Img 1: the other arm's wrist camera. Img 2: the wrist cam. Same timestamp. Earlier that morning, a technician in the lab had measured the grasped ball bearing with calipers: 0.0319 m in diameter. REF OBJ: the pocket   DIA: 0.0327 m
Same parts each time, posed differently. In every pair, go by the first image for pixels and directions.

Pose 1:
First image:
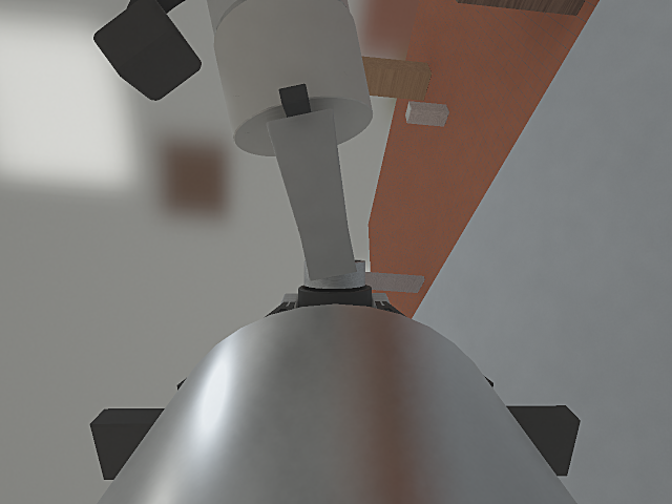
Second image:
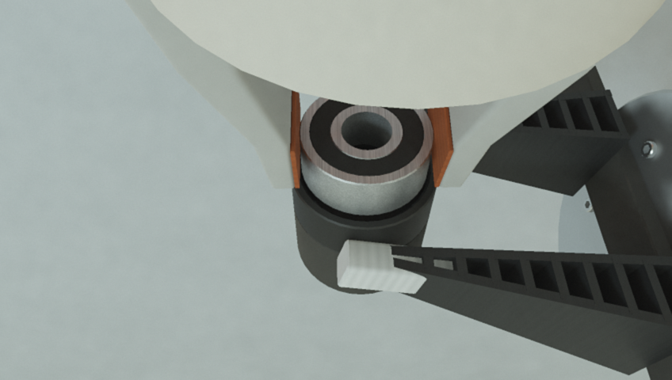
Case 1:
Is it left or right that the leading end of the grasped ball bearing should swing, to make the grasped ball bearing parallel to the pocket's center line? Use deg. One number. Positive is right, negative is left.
0
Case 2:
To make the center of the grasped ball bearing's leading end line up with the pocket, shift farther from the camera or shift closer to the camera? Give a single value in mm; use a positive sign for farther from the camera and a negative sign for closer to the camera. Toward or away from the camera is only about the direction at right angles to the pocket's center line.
-0.1
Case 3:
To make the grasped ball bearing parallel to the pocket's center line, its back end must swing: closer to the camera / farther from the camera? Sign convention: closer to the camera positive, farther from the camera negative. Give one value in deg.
0
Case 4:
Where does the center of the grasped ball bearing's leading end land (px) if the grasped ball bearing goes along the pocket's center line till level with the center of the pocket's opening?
(334, 286)

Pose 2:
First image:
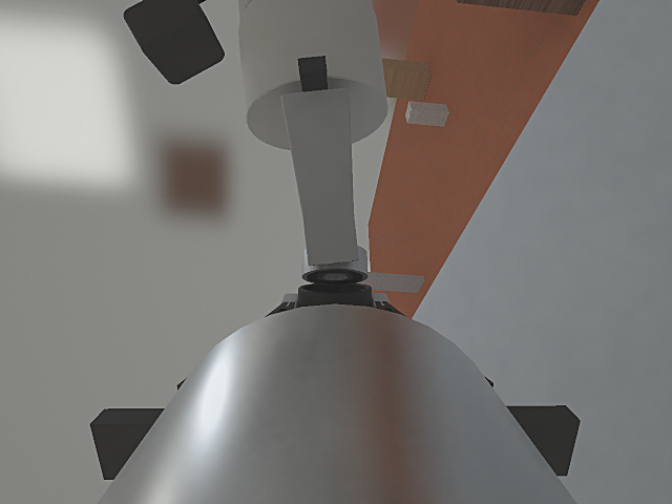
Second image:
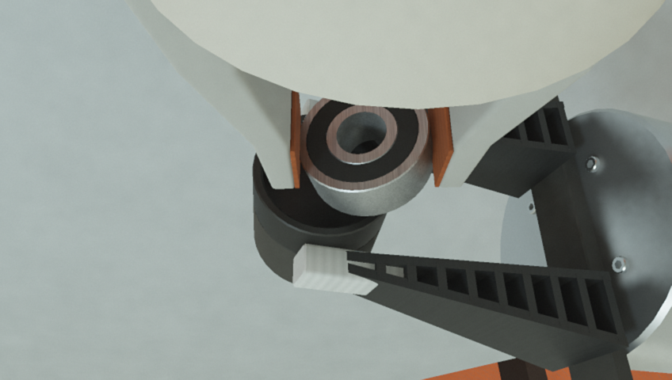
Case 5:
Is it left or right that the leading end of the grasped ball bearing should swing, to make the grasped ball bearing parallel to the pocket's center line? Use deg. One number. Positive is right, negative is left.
0
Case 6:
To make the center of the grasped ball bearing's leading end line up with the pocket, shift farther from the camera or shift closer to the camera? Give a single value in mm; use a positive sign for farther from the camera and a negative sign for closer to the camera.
10.9
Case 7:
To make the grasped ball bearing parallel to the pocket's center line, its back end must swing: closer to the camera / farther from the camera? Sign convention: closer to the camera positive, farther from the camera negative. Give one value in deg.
21
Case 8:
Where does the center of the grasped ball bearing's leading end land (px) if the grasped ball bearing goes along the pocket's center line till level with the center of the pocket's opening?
(335, 290)
